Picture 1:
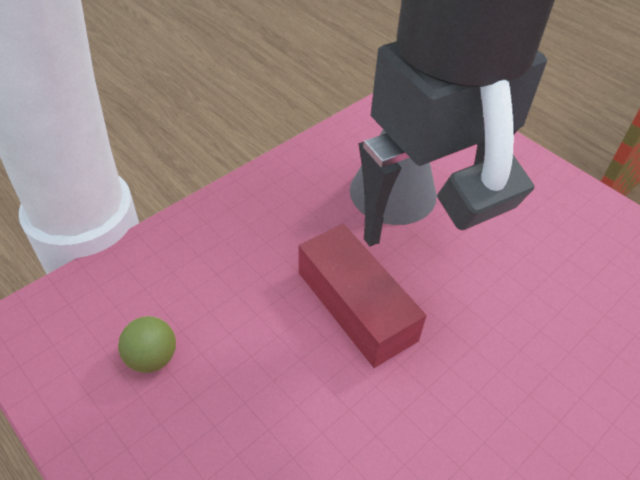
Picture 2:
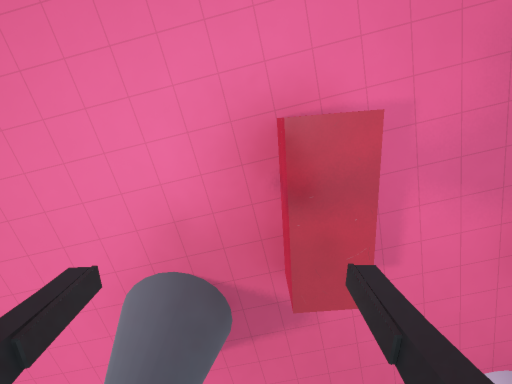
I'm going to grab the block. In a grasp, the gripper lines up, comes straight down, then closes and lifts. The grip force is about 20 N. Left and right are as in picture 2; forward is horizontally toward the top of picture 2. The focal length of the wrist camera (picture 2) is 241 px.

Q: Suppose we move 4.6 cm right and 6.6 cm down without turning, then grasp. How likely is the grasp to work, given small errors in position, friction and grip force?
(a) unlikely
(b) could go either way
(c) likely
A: c

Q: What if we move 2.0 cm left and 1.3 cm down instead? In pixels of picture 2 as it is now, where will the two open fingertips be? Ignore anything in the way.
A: (68, 253) and (279, 251)

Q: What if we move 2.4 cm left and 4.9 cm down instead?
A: (111, 216) and (264, 215)

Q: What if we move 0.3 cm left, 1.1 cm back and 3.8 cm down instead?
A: (147, 246) and (309, 244)

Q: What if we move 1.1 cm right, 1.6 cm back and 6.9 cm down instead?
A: (192, 228) and (319, 227)

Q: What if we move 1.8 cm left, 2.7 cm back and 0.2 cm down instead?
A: (65, 337) and (285, 335)

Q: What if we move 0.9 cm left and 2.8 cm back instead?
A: (89, 344) and (311, 341)
